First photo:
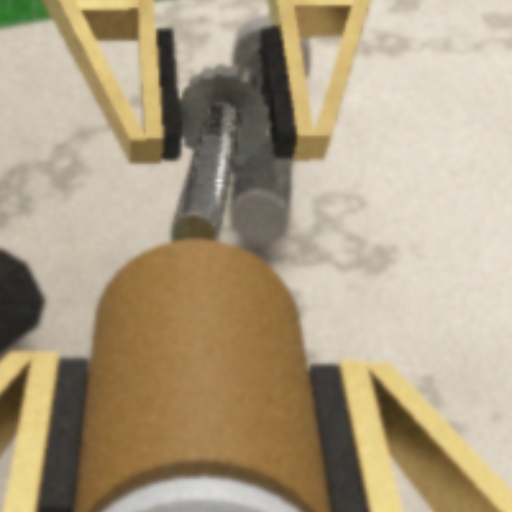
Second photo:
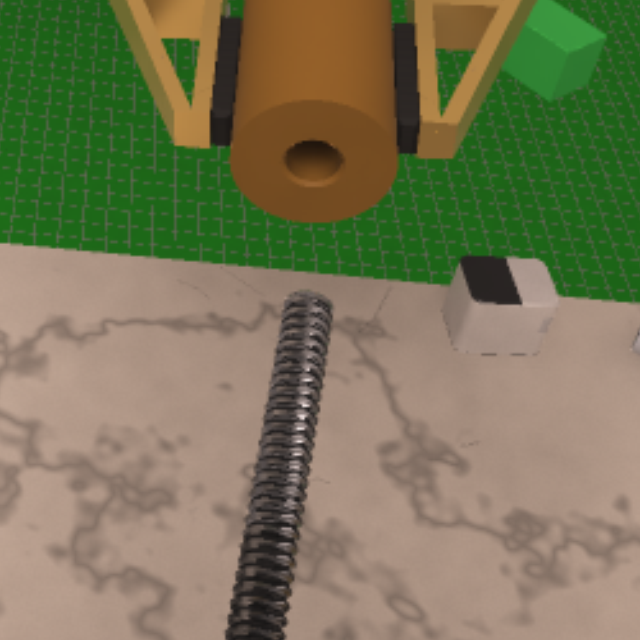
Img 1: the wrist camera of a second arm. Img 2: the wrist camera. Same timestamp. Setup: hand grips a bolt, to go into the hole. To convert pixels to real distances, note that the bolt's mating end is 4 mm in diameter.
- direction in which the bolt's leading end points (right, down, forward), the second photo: [0.20, -0.74, 0.64]
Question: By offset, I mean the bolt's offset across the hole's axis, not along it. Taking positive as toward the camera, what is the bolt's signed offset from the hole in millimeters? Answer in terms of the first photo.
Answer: -1 mm
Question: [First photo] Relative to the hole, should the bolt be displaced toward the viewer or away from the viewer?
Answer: Toward the viewer
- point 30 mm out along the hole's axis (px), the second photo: [305, 464]
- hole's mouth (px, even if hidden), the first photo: [197, 333]
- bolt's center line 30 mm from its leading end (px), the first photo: [223, 119]
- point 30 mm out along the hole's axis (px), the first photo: [192, 137]
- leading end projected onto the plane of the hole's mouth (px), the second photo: [312, 173]
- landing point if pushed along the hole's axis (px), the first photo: [196, 347]
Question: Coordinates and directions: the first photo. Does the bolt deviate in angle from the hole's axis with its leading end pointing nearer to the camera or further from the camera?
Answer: nearer
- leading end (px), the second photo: [309, 304]
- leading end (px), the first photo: [194, 236]
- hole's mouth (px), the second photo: [313, 164]
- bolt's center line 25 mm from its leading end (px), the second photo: [257, 621]
